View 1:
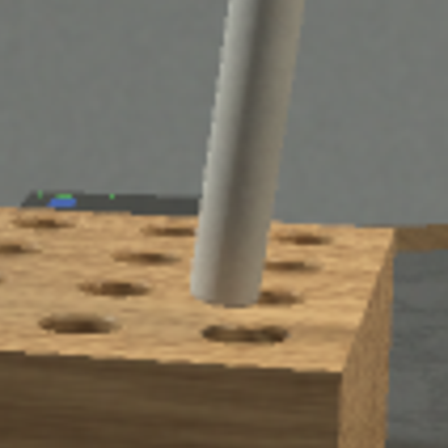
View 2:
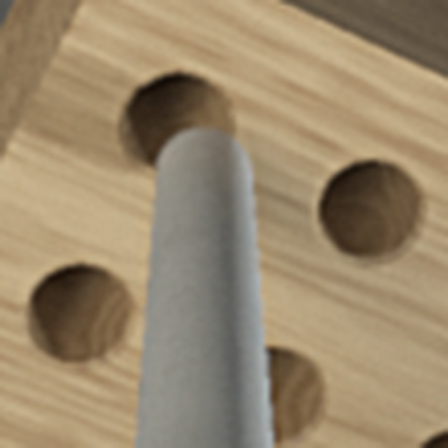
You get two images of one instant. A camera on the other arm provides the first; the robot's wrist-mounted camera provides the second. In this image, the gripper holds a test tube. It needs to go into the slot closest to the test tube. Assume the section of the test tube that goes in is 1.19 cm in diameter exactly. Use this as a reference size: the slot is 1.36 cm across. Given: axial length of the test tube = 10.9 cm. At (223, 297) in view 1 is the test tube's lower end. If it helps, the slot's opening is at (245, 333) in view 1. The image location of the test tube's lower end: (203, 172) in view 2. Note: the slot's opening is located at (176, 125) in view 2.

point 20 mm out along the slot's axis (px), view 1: (248, 216)
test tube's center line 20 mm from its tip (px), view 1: (240, 183)
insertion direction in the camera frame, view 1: [-0.04, 0.96, 0.27]
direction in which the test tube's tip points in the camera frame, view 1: [-0.16, 0.93, 0.33]
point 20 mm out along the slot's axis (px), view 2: (190, 202)
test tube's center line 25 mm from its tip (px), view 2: (203, 257)
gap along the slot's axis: 5.5 mm
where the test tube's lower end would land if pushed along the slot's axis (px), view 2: (199, 152)
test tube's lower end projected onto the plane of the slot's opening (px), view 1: (222, 329)
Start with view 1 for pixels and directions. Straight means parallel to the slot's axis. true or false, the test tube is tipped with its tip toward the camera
false
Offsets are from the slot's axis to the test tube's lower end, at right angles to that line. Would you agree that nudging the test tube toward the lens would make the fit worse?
No
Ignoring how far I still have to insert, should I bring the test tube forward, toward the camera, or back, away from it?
I should bring it forward.
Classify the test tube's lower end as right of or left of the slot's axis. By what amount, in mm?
3.9 mm left
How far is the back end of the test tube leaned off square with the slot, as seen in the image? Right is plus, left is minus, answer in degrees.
7°
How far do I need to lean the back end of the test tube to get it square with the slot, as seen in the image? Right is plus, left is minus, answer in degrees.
-7°
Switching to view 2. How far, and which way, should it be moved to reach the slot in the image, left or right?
2.3 mm left
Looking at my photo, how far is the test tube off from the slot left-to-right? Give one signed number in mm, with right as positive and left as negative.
+2.3 mm
